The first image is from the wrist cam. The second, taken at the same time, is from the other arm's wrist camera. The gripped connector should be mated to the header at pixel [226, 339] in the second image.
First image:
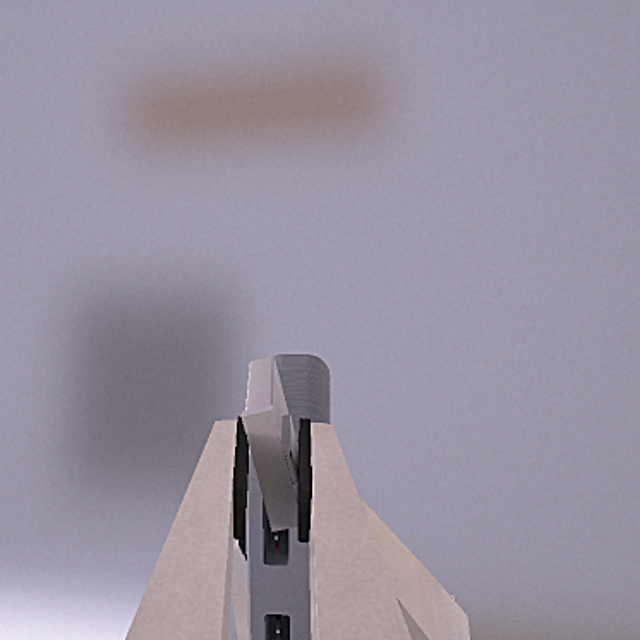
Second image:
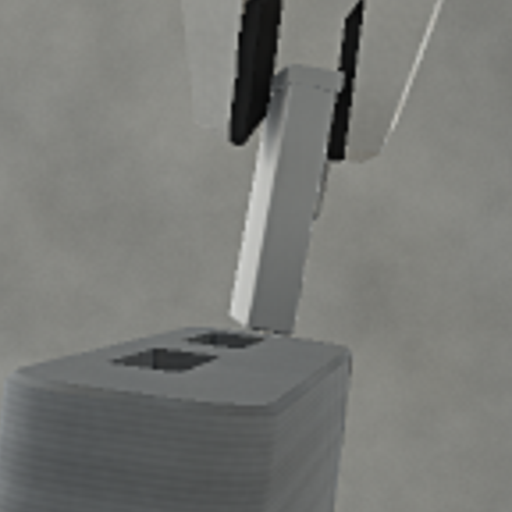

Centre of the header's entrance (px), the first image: x=275, y=520
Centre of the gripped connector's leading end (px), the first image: x=273, y=405
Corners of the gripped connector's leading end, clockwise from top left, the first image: x=249, y=360, x=274, y=355, x=297, y=448, x=273, y=453
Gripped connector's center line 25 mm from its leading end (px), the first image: x=272, y=464
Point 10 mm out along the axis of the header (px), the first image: x=272, y=549
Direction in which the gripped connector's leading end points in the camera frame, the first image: [0.05, -0.21, 0.98]
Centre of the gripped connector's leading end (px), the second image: x=259, y=326
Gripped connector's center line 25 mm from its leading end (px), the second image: x=300, y=99
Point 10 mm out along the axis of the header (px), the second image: x=239, y=234
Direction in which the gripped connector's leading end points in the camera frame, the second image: [-0.18, 0.98, 0.03]
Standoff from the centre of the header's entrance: 0.3 mm
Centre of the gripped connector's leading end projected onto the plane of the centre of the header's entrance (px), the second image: x=259, y=328
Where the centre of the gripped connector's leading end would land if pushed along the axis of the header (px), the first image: x=274, y=404
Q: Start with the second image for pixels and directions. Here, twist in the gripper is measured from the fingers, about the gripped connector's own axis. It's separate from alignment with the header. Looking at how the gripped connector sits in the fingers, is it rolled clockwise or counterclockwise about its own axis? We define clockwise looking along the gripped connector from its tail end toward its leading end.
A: Counterclockwise
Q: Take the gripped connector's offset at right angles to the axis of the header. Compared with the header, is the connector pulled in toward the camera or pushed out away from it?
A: Pushed out
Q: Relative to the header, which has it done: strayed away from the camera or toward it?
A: away
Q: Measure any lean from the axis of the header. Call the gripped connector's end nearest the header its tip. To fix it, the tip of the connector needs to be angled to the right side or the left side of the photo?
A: It needs to be angled to the right side.
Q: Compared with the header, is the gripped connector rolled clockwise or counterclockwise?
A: Counterclockwise
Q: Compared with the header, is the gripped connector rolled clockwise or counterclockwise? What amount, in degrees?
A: Counterclockwise, 13°
